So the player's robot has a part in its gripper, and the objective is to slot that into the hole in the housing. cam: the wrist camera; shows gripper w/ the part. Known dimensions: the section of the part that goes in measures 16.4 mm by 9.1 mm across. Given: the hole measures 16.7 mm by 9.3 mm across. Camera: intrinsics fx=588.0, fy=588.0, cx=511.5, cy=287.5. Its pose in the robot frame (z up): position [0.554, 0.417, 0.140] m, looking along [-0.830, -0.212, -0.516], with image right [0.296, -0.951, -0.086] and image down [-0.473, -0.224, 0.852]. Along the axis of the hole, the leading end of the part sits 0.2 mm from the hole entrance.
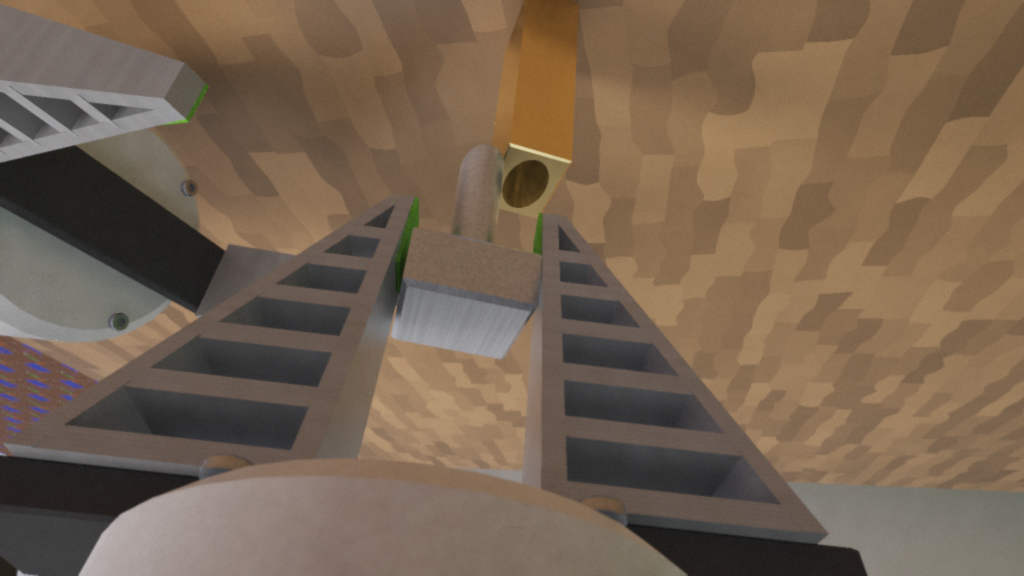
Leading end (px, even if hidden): (481, 169)
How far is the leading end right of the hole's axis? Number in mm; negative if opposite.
-10
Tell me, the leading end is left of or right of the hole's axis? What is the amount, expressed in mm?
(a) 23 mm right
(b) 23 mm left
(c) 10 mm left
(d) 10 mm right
c
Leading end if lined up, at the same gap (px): (524, 185)
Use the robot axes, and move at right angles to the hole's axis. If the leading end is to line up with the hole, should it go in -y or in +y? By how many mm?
-y, 10 mm
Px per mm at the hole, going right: 4.6
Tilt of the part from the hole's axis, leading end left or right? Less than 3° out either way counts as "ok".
ok
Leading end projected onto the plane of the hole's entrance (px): (481, 168)
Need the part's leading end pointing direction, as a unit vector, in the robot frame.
[0.00, 0.00, -1.00]
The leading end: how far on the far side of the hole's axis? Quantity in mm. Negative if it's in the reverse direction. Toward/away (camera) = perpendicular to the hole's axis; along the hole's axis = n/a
-3
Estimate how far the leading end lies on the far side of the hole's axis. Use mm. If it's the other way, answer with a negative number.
-3
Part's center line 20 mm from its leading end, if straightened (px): (470, 245)
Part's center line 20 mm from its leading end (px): (470, 245)
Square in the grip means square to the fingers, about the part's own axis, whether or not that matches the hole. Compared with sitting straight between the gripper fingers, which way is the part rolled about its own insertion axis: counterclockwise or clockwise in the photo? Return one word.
clockwise
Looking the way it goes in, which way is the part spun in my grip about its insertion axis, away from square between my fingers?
Clockwise
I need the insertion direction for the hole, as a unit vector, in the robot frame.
[0.00, 0.00, -1.00]
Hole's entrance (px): (524, 185)
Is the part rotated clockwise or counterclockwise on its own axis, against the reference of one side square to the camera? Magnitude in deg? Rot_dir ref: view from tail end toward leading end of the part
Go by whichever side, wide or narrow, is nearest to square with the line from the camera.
Clockwise, 7°
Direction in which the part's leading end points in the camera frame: [0.08, -0.85, 0.52]
